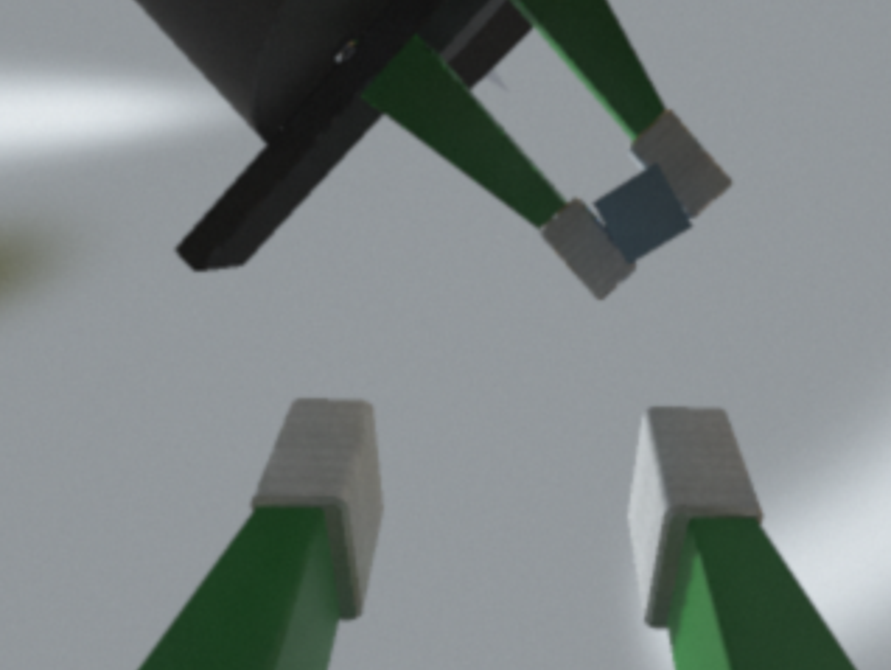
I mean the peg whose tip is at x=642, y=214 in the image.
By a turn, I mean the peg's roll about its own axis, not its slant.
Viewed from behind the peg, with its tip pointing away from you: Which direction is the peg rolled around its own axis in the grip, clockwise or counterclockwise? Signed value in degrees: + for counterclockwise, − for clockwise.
+11

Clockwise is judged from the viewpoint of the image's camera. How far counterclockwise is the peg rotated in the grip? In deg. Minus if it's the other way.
-11
